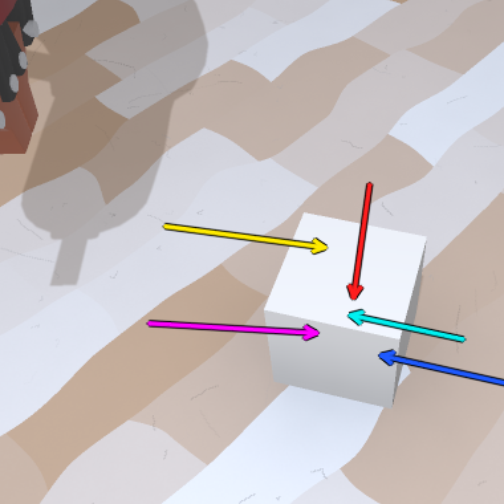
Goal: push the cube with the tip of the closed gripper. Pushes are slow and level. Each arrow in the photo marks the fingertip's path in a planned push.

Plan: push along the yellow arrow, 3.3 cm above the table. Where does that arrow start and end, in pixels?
From [165, 226] to [324, 247]

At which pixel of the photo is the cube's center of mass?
[348, 311]

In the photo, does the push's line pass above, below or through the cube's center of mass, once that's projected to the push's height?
Above it

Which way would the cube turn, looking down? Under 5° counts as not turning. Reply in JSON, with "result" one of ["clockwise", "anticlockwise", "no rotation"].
{"result": "clockwise"}
